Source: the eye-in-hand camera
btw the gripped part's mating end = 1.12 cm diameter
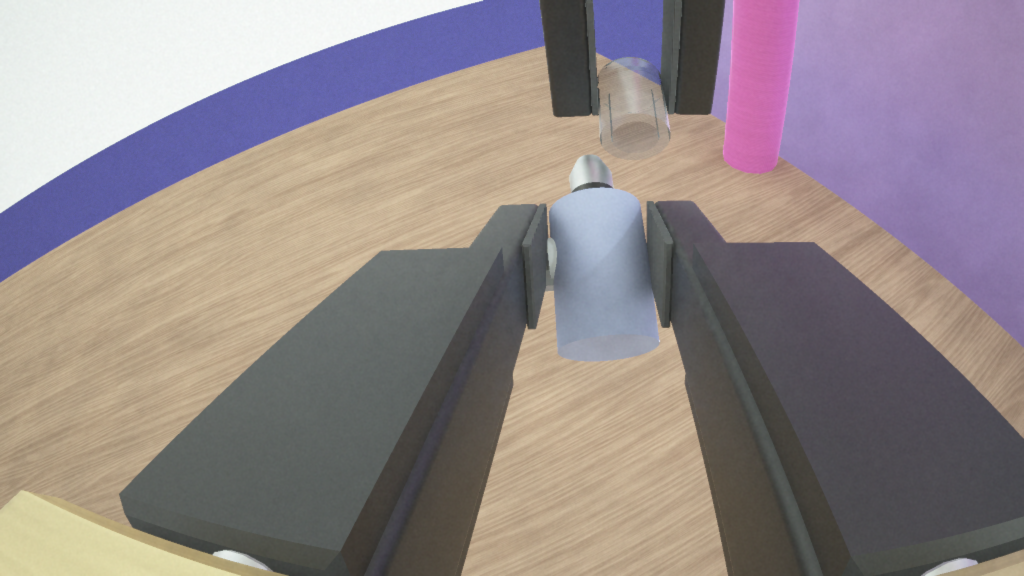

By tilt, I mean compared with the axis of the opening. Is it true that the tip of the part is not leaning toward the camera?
No
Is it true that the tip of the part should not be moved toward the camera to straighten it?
Yes
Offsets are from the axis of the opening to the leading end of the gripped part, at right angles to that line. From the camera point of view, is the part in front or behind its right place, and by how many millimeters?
Behind, 3.9 mm
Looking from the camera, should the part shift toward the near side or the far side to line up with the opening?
Near side
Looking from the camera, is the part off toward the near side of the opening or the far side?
Far side
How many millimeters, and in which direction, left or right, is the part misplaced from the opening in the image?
12.8 mm, left
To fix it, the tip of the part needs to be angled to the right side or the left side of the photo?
It needs to be angled to the right side.
